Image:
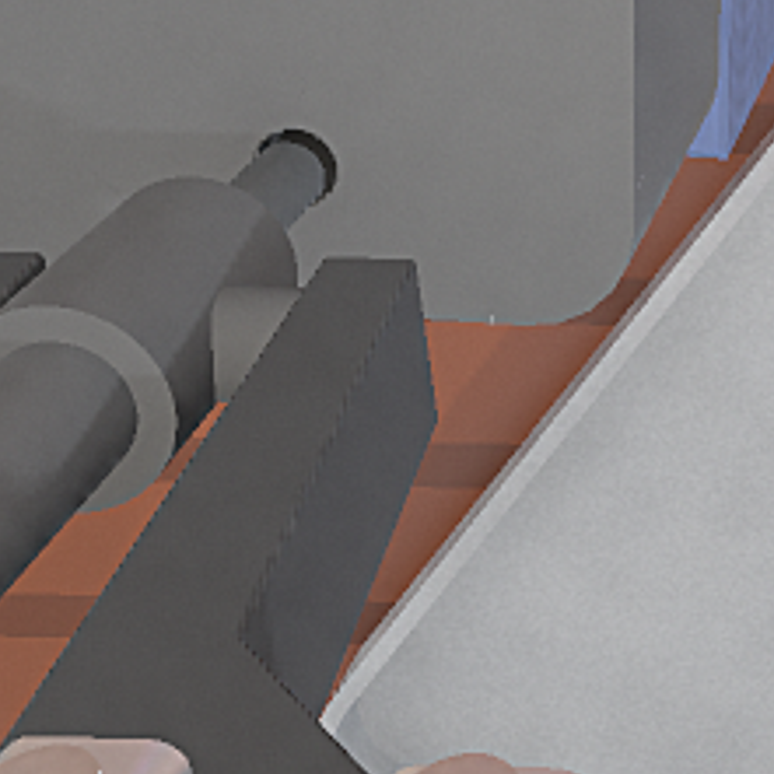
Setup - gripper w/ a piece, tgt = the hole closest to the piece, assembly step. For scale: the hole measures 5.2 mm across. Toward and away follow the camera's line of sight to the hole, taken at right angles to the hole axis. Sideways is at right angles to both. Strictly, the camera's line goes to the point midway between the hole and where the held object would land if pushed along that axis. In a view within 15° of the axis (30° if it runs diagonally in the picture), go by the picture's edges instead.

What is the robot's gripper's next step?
It's lined up and straight, so guide it straight in.
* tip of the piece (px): (290, 174)
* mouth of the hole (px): (295, 168)
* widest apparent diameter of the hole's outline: 83 px
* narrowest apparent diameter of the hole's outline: 72 px
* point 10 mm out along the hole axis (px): (222, 242)
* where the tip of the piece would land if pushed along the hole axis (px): (296, 167)
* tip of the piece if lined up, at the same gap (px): (289, 174)
